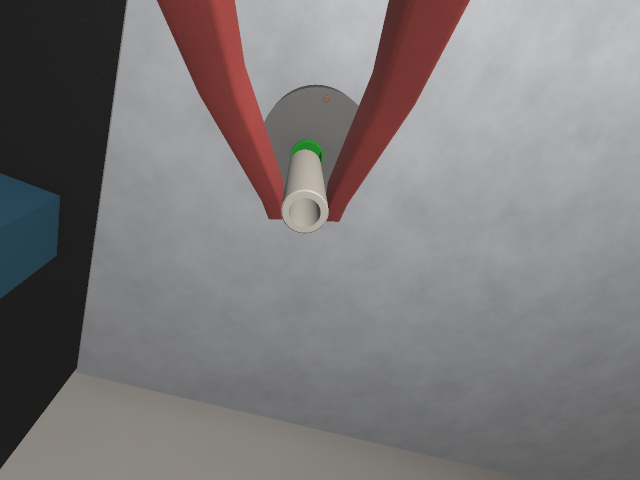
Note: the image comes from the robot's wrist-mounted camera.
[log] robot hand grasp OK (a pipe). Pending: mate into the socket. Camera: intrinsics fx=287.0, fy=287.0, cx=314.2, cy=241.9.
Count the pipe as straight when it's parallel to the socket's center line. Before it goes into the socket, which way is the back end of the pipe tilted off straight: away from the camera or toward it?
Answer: The back end is tilted 1.7° toward the camera.

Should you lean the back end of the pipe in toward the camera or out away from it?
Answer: away

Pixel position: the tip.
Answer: [305, 165]

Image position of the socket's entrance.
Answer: [307, 158]

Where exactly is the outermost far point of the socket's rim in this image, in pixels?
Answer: [307, 172]

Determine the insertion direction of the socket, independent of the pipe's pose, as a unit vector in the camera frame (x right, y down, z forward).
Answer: [-0.02, -0.53, 0.85]

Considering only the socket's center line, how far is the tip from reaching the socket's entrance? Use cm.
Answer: Hard to tell at this size: about 1.00 to 3.70 cm. A closer look would settle it.

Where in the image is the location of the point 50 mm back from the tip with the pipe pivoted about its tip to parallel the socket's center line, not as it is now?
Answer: [304, 189]

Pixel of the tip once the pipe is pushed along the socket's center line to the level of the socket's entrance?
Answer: [305, 156]
